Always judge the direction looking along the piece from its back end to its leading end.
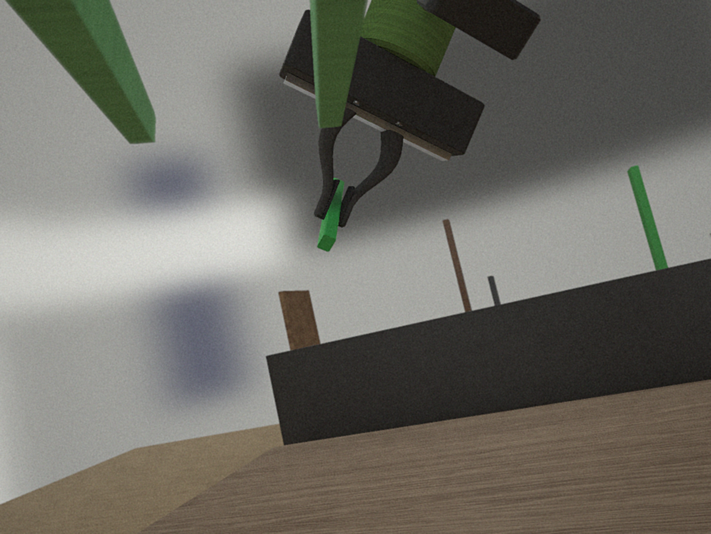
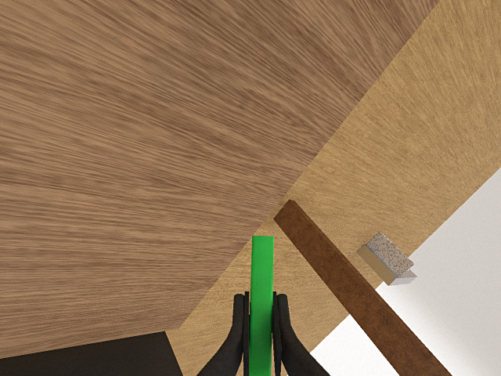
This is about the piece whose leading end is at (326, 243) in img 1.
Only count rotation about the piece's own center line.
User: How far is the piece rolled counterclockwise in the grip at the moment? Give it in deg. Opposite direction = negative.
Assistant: -0.9
